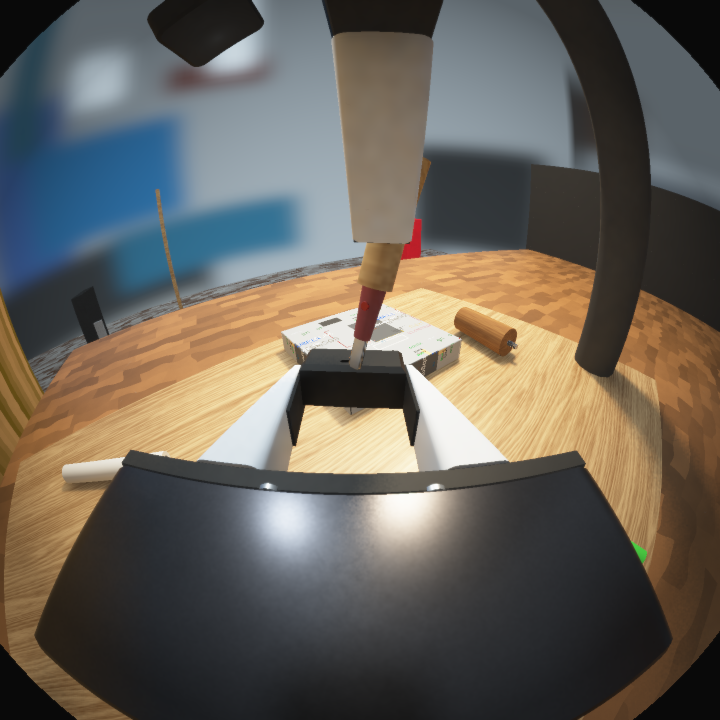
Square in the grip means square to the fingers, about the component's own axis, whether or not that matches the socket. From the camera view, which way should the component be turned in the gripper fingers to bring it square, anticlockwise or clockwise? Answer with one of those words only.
anticlockwise
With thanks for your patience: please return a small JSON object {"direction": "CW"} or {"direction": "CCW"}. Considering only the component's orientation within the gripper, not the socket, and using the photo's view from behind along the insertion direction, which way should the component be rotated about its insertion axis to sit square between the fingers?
{"direction": "CCW"}
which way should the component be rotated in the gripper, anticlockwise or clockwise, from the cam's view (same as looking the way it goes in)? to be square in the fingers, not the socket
anticlockwise
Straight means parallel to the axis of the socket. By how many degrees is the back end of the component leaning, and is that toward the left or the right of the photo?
12.7°, toward the right.
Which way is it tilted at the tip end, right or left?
left
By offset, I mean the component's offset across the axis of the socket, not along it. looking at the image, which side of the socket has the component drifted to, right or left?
right
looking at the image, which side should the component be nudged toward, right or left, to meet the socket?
left
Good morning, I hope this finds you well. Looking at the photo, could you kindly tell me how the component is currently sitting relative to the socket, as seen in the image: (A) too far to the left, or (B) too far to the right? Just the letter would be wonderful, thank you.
B
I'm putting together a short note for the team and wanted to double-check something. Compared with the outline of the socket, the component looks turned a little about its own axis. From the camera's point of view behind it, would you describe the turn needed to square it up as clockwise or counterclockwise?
Counterclockwise
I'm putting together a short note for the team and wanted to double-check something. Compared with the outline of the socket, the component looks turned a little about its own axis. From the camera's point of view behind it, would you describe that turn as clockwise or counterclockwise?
Clockwise
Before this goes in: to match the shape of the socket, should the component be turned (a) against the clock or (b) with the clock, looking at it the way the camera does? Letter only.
a
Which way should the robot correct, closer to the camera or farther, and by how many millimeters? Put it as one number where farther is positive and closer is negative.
+6.7 mm
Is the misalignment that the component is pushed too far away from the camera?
No
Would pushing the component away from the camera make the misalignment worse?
No
